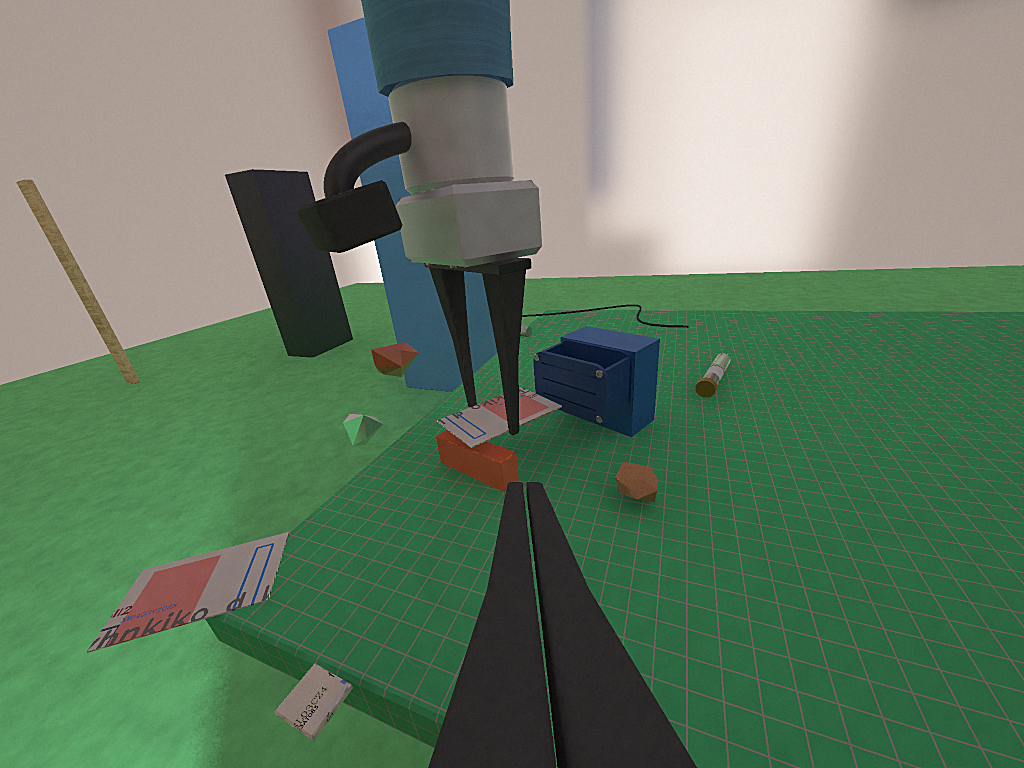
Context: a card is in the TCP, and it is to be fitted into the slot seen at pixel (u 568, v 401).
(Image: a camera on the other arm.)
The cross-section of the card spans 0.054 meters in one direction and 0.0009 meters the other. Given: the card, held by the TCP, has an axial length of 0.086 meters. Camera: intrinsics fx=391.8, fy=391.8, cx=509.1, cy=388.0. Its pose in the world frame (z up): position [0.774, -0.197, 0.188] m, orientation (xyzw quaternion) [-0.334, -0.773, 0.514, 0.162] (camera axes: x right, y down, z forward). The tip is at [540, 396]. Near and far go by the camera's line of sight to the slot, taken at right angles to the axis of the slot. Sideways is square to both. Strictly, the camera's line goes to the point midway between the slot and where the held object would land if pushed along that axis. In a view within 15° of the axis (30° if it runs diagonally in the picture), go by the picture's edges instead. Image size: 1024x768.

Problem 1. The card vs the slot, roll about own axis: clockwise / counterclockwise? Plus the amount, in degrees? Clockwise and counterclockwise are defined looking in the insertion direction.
1° counterclockwise

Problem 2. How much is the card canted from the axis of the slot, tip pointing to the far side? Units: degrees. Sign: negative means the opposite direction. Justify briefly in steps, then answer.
Tip at [540, 396]
50 mm back along its center line: [492, 416]
If it were straight, that would be at [497, 419]
The difference has a component of 3.6 px to the far side
At about 0.69 px/mm, that's 3.6 / 0.69 = 5.2 mm
Its back end leans asin(5.2 / 50) = 6° that way, so its tip points to the near side
Answer: -6

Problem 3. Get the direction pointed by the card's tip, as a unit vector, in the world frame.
[-0.99, 0.13, 0.00]

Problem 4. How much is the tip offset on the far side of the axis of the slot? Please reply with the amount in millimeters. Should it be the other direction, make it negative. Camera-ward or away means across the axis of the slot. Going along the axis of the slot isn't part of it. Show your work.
Tip at [540, 396], slot at [568, 401]
Gap along the axis ≈ 6.1 mm
Pushed straight in, it lands at [545, 393]
Its miss has a component of 16.0 px to the far side
Scale that way ≈ 0.8 px/mm
Offset = 16.0 / 0.8 = 20.0 mm
Answer: 20.0

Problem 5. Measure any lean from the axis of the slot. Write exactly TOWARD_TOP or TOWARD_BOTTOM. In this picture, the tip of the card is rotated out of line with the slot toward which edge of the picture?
TOWARD_BOTTOM

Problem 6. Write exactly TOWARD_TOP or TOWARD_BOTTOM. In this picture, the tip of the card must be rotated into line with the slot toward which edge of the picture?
TOWARD_TOP

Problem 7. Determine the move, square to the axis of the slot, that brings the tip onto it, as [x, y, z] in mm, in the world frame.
[0.0, 24.9, 0.4]
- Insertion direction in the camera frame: [0.72, -0.35, 0.59]
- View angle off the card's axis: 56°
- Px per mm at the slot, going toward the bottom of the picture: 1.2
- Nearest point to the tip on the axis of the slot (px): [563, 403]
